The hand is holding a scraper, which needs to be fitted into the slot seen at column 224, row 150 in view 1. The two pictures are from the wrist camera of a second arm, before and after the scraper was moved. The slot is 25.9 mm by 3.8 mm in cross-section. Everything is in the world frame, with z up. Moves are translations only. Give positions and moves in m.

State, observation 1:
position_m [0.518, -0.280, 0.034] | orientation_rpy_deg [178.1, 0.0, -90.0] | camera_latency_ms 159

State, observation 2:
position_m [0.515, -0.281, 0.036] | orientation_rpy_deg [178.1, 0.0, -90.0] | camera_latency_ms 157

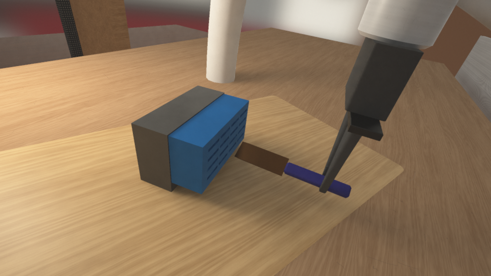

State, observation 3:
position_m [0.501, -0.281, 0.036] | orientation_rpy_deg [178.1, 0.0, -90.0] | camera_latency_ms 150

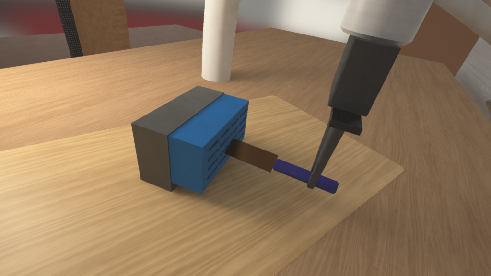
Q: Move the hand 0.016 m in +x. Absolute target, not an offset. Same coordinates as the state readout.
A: [0.517, -0.281, 0.036]
